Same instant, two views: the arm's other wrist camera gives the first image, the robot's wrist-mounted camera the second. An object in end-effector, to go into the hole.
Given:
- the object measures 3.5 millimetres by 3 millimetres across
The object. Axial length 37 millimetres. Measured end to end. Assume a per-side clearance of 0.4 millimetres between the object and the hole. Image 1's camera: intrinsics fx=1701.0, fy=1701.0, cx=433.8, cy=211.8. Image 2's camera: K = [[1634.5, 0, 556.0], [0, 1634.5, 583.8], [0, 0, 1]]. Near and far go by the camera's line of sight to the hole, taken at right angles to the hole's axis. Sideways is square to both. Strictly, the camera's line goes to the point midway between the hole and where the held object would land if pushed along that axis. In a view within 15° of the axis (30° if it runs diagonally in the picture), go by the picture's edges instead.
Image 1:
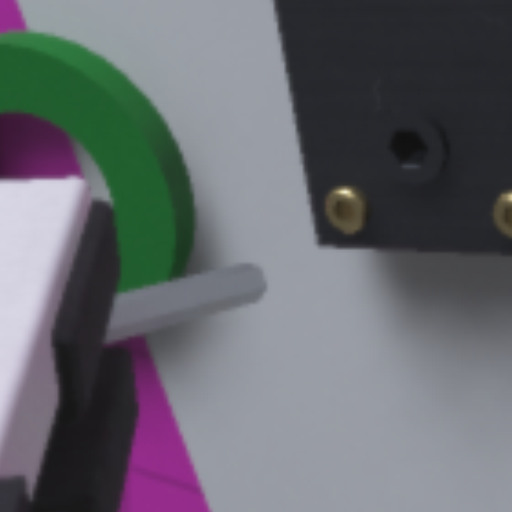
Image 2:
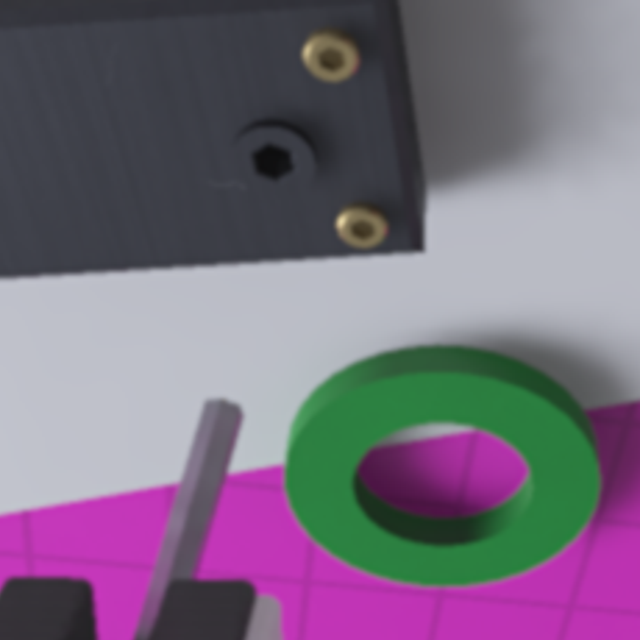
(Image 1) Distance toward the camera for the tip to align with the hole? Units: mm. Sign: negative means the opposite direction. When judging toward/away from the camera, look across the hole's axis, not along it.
-1
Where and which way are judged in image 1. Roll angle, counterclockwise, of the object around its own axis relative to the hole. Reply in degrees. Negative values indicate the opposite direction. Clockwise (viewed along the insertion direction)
-7
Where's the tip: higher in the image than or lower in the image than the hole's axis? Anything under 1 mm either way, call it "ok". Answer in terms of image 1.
ok
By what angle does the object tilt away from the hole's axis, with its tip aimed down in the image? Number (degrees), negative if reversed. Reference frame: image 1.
21
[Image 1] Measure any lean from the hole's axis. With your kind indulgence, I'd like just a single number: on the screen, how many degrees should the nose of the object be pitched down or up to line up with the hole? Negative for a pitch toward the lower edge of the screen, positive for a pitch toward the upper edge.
+21°
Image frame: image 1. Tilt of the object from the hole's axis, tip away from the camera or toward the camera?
toward
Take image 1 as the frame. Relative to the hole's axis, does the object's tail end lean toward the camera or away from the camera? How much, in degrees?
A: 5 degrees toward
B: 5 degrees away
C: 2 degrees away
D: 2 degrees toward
B
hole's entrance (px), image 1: x=408, y=148
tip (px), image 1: x=255, y=281
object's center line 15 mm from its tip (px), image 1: x=116, y=317
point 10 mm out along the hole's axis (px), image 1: x=367, y=186
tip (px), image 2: x=225, y=406
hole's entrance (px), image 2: x=273, y=162
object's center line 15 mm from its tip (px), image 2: x=176, y=572
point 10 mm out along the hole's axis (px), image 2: x=264, y=229
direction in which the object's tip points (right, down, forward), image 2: [0.18, -0.91, 0.37]
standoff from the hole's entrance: 33 mm
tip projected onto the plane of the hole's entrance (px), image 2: x=260, y=159
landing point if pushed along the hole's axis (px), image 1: x=410, y=137
